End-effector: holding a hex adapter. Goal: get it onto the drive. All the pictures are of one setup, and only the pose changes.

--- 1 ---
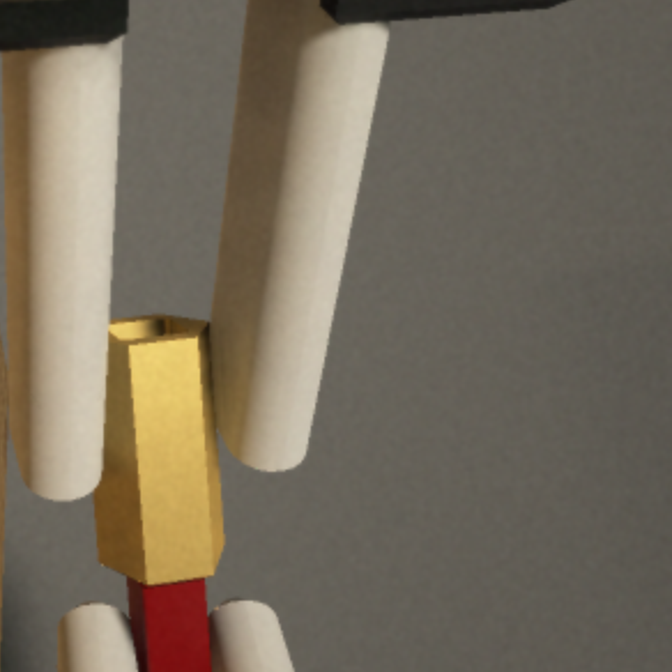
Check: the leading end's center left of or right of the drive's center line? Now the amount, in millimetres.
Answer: left, 0.1 mm
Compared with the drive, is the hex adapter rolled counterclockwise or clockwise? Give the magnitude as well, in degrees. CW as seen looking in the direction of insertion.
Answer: 0 degrees
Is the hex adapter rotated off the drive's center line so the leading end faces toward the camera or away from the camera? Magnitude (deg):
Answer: 0 degrees
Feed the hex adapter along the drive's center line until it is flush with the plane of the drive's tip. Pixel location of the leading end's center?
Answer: (163, 568)

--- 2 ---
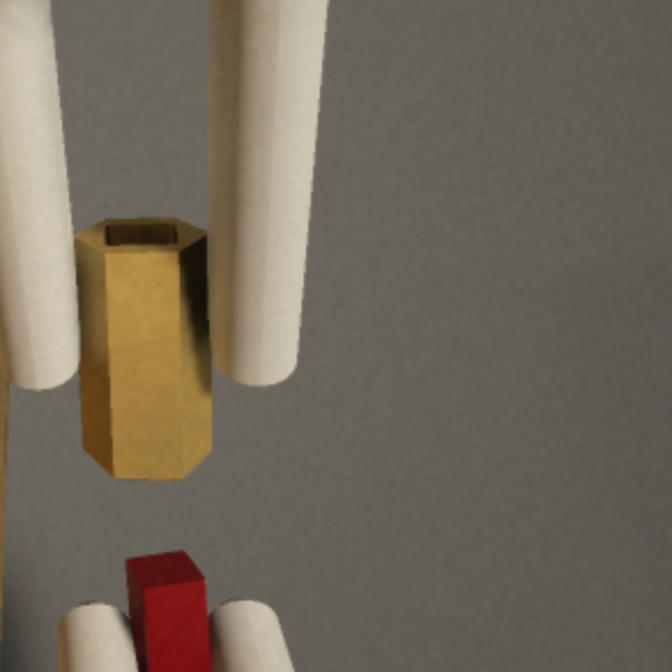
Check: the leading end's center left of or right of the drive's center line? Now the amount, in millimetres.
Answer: left, 0.8 mm
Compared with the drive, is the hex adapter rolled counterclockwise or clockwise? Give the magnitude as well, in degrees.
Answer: clockwise, 16 degrees
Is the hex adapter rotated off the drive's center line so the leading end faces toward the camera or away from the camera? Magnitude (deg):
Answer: away, 9 degrees
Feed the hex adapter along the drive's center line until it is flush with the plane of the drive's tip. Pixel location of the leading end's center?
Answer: (154, 556)

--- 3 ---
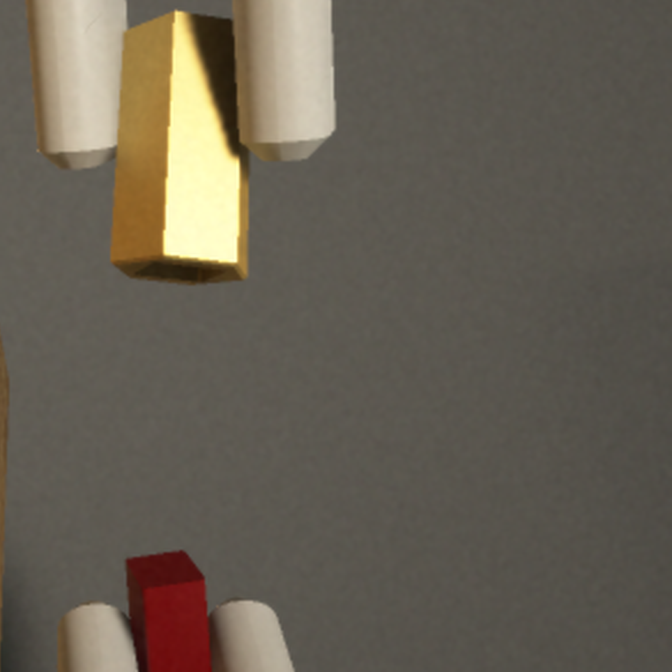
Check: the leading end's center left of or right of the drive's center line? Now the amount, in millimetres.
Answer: right, 3.4 mm
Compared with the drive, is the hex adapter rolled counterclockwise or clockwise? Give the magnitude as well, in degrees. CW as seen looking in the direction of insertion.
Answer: 0 degrees
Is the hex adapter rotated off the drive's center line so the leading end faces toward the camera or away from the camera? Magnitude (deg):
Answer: toward, 21 degrees
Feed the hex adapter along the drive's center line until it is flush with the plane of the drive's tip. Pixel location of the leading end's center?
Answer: (201, 591)
